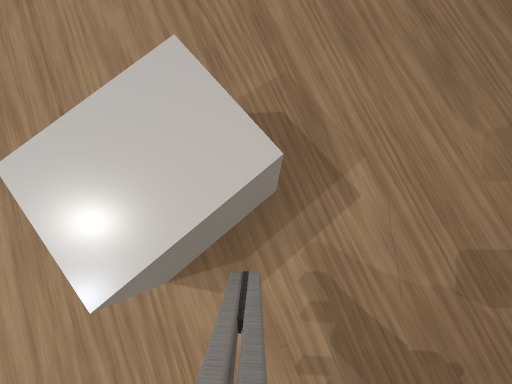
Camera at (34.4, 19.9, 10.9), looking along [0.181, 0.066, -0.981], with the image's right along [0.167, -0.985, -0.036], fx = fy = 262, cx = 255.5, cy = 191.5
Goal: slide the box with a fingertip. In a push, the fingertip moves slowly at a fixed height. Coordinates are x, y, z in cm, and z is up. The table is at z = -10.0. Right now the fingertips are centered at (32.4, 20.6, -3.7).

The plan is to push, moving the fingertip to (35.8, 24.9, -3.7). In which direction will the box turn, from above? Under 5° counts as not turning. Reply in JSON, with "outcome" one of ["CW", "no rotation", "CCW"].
{"outcome": "no rotation"}

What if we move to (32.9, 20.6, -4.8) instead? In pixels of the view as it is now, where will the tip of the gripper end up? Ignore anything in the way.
(248, 267)

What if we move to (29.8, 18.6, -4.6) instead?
(275, 333)

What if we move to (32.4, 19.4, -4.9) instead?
(269, 279)

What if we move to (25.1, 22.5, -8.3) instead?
(203, 377)

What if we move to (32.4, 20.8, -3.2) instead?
(242, 279)

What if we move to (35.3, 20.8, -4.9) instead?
(252, 224)

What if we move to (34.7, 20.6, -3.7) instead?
(253, 235)
